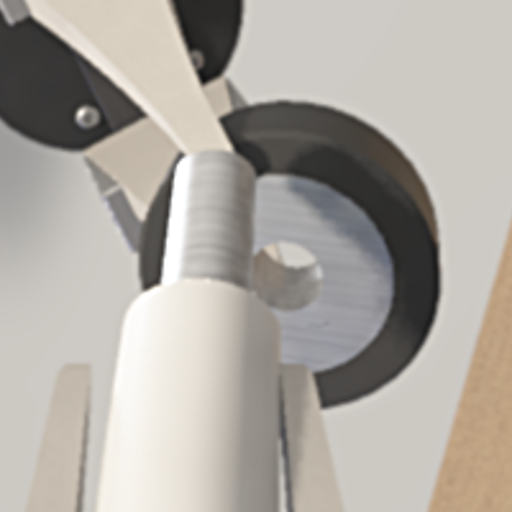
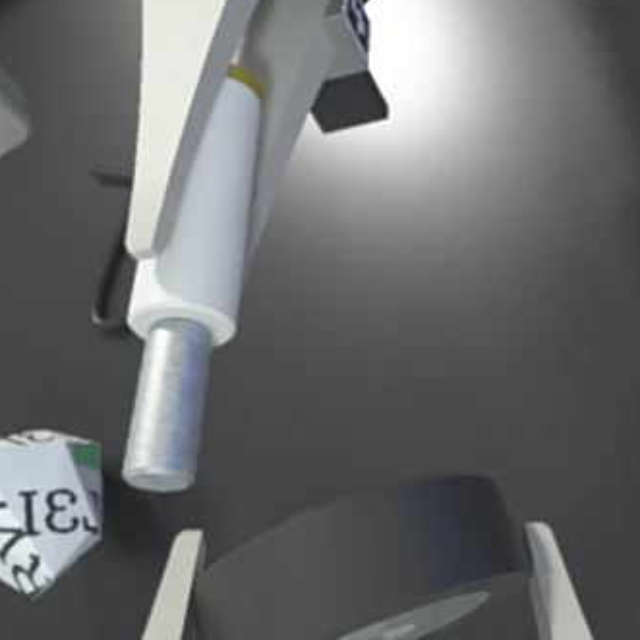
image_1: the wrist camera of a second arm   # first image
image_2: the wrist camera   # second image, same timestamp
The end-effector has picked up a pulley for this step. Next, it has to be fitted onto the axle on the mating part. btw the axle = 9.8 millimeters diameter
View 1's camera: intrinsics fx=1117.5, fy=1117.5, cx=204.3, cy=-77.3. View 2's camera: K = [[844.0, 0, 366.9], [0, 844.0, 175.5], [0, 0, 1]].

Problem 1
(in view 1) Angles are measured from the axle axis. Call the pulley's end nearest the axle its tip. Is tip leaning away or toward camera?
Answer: toward
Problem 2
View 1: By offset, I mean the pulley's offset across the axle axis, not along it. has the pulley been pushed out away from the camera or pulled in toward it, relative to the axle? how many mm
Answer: pushed out away from the camera, 24.7 mm
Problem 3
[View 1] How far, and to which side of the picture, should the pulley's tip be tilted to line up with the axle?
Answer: 6.6° to the right
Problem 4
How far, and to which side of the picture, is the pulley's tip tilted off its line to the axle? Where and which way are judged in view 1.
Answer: 6.6° to the left
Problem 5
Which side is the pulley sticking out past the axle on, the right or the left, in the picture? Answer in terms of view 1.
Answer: right
